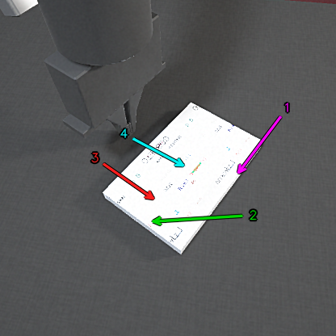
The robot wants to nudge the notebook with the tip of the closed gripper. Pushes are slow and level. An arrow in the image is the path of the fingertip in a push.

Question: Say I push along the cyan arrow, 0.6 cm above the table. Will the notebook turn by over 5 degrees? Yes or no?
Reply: No

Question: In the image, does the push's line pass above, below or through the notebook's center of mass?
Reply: Through it

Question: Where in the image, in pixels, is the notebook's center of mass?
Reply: (186, 168)

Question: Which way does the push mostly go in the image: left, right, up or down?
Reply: right

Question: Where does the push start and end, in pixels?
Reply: From (133, 138) to (182, 165)
